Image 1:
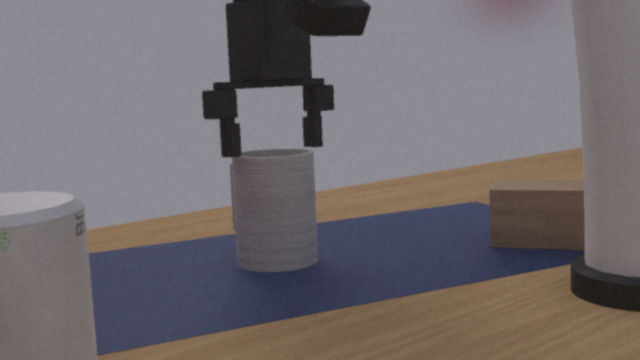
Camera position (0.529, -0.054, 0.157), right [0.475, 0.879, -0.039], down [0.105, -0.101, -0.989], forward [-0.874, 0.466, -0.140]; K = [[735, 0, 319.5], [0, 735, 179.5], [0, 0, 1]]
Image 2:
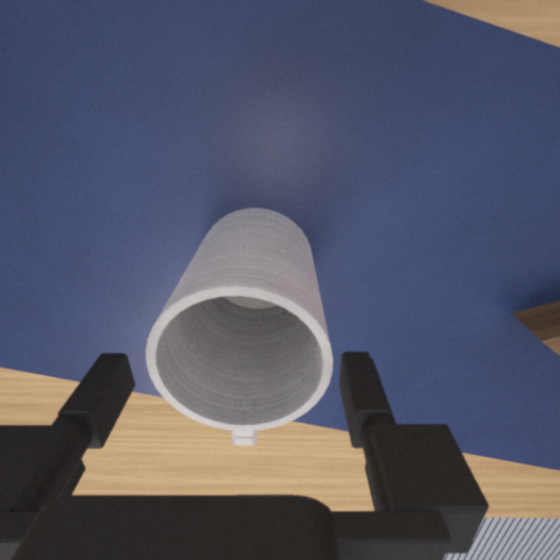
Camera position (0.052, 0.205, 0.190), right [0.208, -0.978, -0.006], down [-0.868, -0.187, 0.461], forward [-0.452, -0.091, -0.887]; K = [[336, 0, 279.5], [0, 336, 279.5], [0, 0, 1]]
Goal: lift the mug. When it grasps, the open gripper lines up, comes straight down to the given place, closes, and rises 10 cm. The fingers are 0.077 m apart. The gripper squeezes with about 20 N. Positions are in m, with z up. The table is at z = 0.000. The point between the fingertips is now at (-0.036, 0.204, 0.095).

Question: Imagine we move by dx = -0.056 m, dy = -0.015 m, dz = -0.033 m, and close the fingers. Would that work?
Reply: Yes.

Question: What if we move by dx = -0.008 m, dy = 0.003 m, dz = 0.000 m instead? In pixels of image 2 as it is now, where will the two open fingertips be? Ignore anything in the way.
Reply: (124, 384) and (326, 383)

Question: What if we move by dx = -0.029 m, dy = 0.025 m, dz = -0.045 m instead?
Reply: (116, 343) and (264, 342)
